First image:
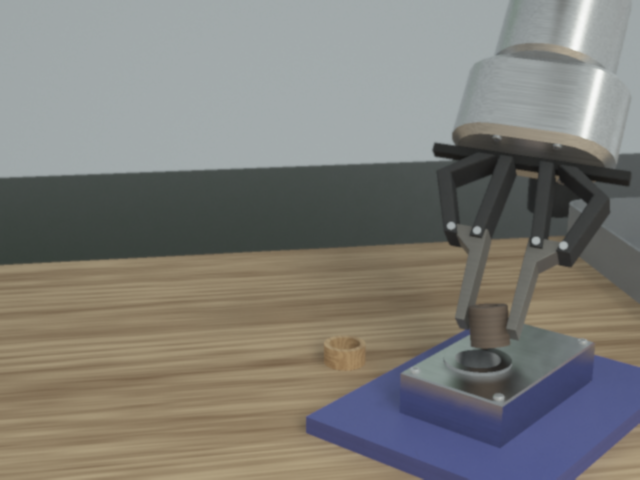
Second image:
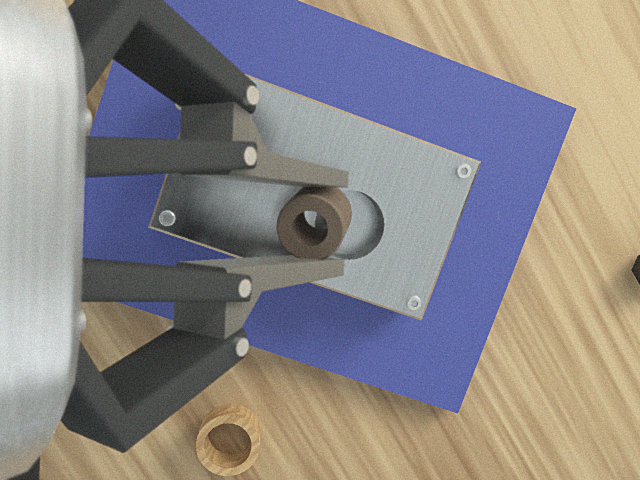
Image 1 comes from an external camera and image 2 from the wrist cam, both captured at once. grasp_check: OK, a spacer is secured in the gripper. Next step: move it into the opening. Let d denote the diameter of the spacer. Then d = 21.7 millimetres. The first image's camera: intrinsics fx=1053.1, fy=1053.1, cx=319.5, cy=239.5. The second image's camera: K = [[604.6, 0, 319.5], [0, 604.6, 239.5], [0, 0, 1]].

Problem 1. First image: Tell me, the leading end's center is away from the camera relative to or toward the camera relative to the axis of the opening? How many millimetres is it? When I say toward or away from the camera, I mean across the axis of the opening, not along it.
9.6 mm away

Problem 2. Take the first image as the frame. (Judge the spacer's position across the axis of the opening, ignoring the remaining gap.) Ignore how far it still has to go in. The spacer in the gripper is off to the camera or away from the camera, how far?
Away from the camera, 9.6 mm.

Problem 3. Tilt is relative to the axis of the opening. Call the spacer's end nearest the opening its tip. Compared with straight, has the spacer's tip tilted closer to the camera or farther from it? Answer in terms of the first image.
Closer to the camera.

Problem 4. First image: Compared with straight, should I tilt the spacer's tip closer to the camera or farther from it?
Farther from the camera.

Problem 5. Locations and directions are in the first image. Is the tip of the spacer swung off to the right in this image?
Yes.

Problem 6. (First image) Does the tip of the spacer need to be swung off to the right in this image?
No.

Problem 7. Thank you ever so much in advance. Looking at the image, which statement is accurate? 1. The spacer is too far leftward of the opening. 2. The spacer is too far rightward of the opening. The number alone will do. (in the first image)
2

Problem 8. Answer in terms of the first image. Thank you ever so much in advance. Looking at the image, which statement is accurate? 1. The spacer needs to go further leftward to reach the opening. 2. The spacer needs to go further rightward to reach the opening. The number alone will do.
1
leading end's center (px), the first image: (490, 345)
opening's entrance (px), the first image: (477, 358)
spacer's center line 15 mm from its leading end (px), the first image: (488, 318)
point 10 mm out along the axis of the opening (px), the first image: (478, 341)
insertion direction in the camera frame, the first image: [0.00, 0.95, 0.30]
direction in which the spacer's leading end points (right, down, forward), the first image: [0.07, 1.00, 0.04]
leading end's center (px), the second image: (320, 213)
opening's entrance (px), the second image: (349, 225)
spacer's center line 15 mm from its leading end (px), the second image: (313, 223)
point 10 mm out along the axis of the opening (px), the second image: (352, 227)
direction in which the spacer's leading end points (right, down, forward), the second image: [0.16, -0.26, 0.95]
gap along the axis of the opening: 4.5 mm
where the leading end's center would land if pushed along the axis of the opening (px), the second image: (320, 212)
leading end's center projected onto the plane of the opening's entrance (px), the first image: (490, 352)

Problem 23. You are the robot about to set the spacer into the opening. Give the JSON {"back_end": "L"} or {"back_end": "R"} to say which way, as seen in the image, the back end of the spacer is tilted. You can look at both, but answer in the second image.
{"back_end": "L"}

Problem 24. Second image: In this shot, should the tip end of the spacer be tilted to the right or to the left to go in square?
It should be tilted to the left.
